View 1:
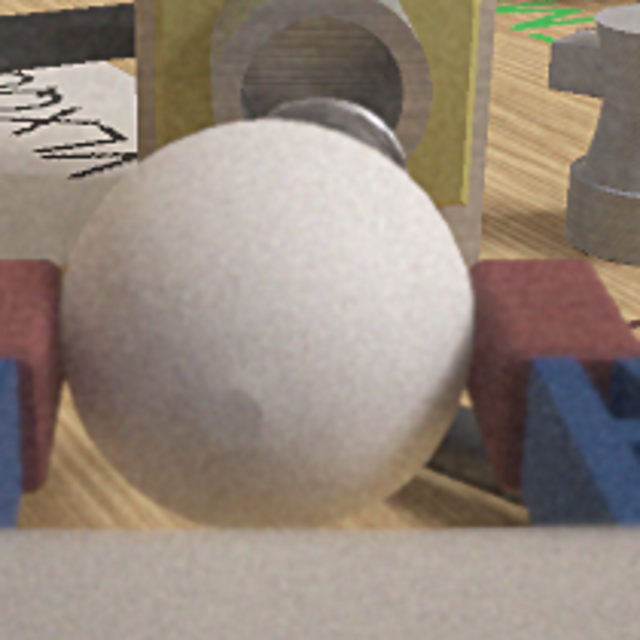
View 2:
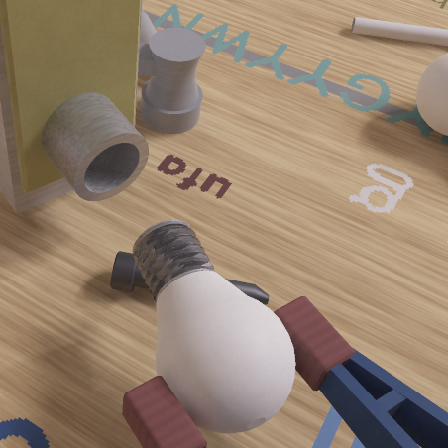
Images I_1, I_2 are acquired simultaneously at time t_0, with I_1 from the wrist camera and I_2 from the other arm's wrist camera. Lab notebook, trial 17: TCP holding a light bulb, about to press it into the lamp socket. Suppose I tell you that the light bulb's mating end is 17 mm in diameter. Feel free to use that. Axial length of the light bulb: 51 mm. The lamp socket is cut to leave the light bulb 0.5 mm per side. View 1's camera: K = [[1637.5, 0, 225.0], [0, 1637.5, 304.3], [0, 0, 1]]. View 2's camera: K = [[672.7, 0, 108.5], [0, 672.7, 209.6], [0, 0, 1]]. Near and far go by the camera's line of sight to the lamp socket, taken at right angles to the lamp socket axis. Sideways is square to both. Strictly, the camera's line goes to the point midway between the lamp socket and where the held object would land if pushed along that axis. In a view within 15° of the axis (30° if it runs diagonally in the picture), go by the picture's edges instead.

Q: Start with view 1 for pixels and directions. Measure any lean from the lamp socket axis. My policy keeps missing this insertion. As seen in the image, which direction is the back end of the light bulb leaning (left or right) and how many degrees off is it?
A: Left, 10 degrees
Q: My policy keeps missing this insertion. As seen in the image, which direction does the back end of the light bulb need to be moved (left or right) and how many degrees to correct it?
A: Right, 10 degrees
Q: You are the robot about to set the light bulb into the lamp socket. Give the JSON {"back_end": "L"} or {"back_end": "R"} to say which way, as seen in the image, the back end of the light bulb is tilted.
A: {"back_end": "L"}
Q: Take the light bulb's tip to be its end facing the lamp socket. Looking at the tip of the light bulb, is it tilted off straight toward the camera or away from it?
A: Away
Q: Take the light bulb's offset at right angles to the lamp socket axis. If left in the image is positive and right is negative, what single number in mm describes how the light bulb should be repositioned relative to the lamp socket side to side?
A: -1.9 mm
